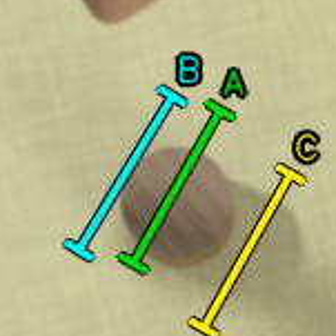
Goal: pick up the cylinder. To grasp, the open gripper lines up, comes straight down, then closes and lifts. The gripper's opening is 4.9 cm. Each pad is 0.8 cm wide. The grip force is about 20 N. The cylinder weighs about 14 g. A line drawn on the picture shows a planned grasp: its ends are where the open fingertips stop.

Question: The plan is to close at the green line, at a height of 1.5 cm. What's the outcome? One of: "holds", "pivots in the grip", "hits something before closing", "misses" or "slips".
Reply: holds
